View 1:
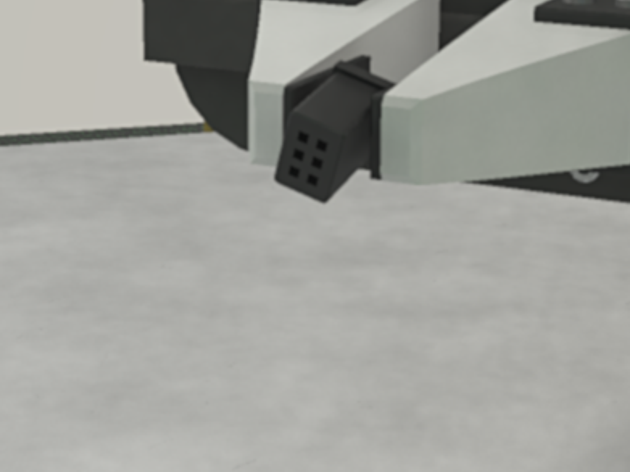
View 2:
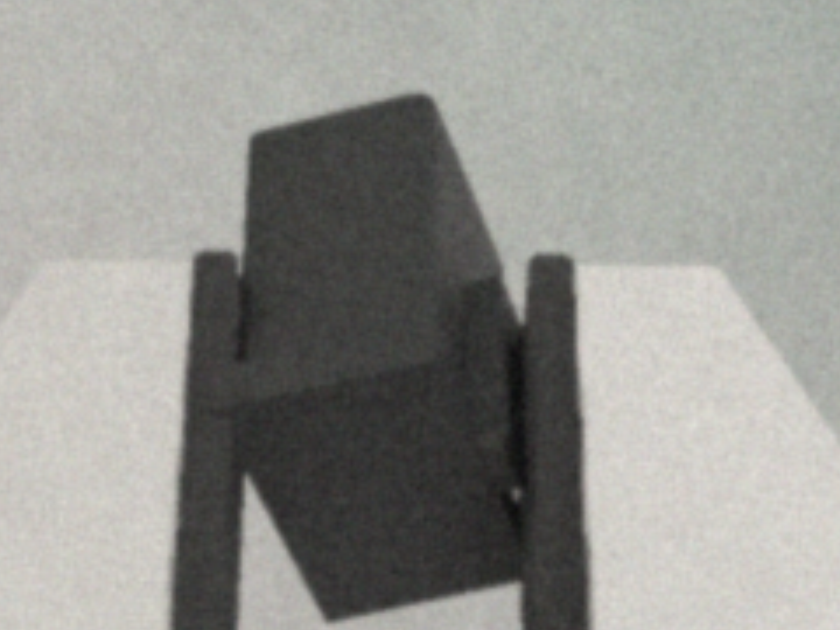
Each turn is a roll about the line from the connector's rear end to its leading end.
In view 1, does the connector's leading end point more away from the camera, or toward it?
toward
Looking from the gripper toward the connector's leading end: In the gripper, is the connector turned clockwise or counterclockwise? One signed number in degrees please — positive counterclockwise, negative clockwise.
18
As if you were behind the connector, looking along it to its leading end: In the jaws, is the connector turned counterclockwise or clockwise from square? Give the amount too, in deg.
counterclockwise, 18°
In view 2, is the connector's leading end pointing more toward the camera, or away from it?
away
